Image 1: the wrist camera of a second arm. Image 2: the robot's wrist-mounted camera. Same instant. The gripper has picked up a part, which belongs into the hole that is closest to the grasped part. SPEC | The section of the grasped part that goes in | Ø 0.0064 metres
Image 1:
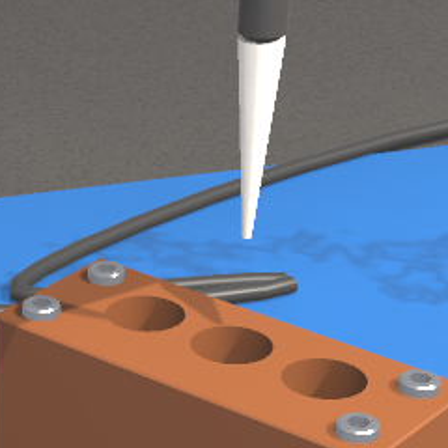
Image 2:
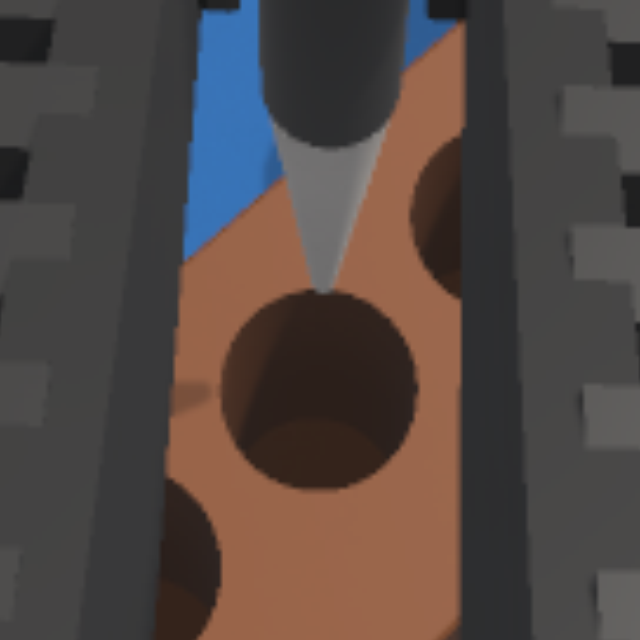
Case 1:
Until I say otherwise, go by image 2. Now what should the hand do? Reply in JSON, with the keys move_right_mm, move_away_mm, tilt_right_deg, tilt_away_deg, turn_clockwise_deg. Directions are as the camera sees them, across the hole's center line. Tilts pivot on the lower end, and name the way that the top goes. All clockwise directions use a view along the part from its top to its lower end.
{"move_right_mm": 0.0, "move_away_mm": -1.1, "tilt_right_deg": 0, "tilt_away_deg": 0, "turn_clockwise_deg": 0}
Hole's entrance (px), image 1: (231, 344)
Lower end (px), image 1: (246, 237)
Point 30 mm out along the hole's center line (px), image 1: (244, 157)
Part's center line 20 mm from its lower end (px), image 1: (256, 105)
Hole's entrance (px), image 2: (318, 388)
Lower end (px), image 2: (323, 282)
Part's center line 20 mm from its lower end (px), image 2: (328, 158)
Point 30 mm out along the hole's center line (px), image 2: (325, 229)
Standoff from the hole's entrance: 18 mm
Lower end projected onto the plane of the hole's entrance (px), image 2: (319, 370)
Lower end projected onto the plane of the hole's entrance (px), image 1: (238, 344)
